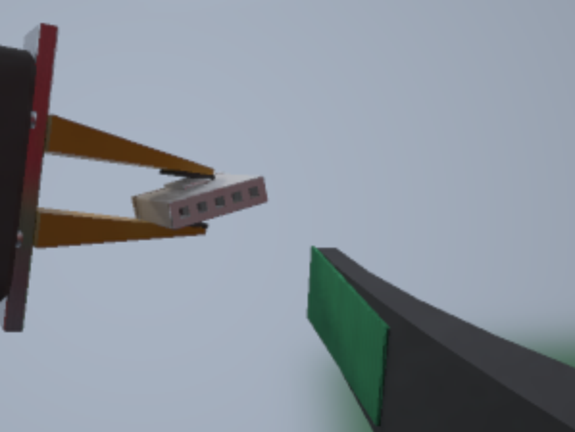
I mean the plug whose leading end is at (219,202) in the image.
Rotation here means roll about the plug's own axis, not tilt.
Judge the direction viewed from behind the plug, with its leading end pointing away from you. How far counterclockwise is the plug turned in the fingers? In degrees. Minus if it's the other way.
-21
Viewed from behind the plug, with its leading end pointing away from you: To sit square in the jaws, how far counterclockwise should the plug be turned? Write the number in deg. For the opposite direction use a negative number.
21
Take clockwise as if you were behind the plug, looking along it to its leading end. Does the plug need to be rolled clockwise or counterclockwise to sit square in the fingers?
counterclockwise
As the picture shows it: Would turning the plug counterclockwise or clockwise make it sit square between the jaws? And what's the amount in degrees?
21° clockwise
